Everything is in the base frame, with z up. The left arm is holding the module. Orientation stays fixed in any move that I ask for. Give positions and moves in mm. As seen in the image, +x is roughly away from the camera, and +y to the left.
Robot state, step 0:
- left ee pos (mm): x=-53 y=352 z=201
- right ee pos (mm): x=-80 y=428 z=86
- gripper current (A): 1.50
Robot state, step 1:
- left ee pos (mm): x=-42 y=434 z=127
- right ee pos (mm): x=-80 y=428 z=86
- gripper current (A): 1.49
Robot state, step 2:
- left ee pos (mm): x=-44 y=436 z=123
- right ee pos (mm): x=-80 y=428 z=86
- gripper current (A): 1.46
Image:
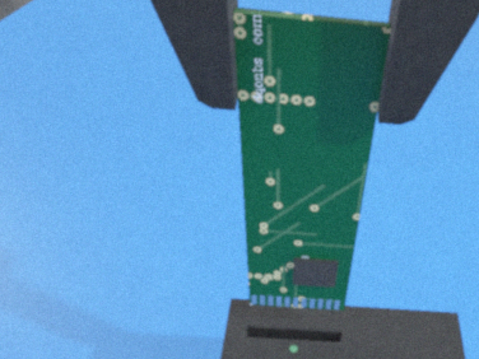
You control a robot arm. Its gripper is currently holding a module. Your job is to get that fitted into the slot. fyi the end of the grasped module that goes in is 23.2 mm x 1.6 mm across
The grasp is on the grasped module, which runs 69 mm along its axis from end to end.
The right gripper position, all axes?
x=-80 y=428 z=86
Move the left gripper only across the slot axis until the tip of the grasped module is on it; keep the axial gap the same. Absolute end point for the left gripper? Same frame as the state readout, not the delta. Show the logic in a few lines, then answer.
Now at x=-44 y=436 z=123
Move by x=-1 y=0 z=0
x: -44 - 1 = -45
y: 436 + 0 = 436
z: 123 + 0 = 123
Final answer: x=-45 y=436 z=123
